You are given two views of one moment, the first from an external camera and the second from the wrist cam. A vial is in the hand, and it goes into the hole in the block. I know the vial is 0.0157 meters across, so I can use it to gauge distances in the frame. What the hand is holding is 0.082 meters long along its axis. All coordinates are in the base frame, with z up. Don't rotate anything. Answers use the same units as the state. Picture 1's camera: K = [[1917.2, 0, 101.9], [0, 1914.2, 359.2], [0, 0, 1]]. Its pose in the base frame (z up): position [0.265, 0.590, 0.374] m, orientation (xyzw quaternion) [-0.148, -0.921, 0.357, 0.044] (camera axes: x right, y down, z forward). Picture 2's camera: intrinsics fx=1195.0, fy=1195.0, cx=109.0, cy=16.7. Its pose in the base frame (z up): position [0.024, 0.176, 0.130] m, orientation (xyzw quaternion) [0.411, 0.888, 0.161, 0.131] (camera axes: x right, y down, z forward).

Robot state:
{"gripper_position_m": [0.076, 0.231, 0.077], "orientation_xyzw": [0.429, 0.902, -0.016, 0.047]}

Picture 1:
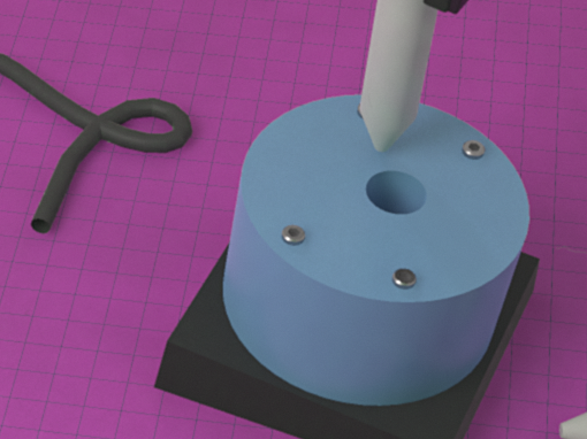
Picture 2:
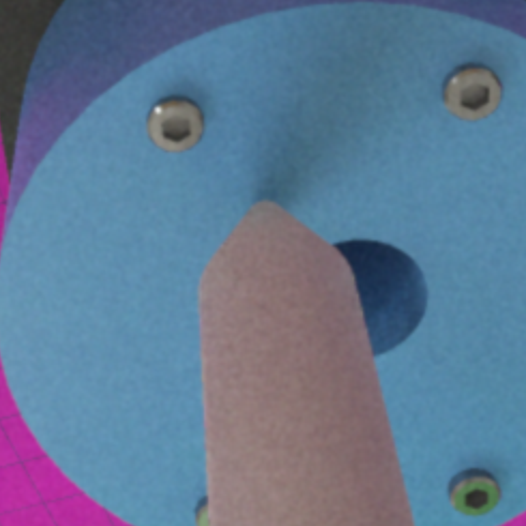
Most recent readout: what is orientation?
[0.429, 0.902, -0.016, 0.047]
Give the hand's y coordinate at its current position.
0.231 m
